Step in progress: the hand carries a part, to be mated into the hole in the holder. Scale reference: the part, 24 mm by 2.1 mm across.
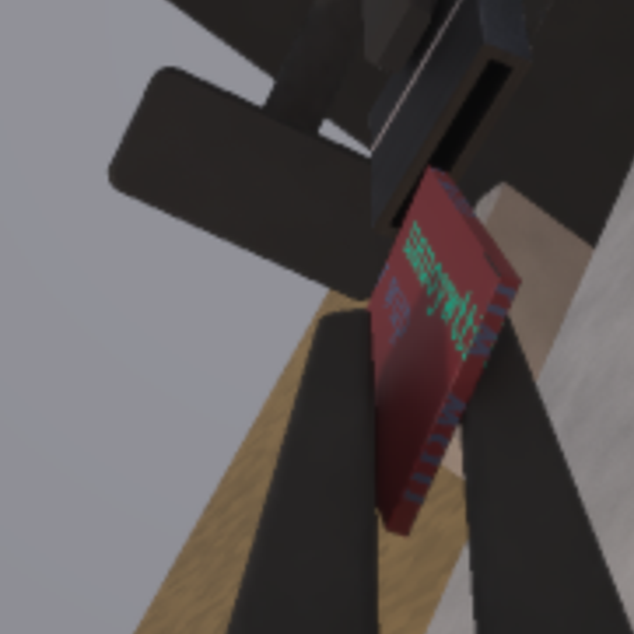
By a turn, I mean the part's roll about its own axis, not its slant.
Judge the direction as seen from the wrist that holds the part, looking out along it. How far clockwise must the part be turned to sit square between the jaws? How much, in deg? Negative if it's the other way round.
-26

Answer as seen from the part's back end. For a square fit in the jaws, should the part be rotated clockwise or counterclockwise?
Counterclockwise
